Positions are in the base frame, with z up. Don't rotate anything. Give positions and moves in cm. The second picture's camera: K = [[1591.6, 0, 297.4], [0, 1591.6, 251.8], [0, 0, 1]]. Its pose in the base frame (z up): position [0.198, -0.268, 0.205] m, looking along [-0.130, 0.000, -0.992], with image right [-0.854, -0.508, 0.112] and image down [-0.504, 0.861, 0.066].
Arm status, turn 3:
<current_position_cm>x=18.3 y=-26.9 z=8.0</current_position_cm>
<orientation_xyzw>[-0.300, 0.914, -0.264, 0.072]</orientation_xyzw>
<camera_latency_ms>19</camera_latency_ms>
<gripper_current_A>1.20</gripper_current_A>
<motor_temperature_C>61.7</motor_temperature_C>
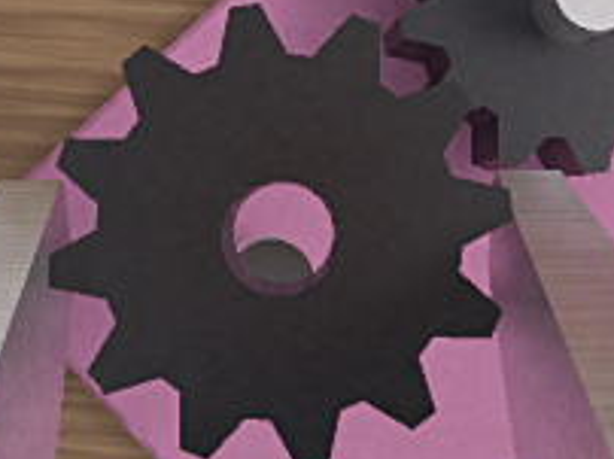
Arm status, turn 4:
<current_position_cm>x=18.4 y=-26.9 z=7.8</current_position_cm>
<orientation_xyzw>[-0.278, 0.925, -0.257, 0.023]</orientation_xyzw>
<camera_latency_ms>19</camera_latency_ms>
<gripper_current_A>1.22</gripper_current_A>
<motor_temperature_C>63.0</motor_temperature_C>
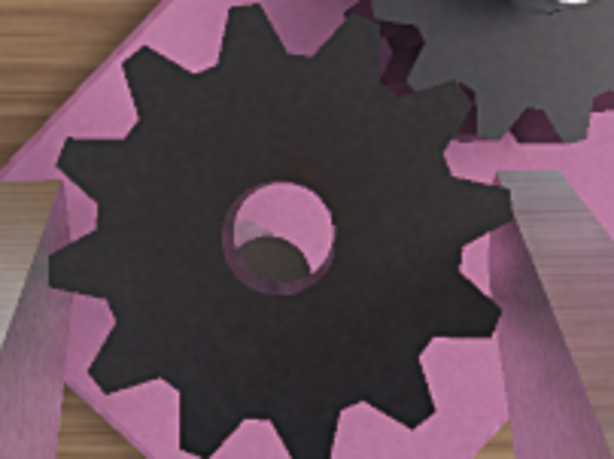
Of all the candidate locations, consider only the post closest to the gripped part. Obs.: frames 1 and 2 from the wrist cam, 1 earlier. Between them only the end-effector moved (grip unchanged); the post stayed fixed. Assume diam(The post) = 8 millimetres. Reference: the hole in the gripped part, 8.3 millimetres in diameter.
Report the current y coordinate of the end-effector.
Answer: -26.9
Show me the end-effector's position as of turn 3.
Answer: x=18.3 y=-26.9 z=8.0
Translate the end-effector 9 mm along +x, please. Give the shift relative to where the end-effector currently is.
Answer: x=0.9 y=0.0 z=0.0
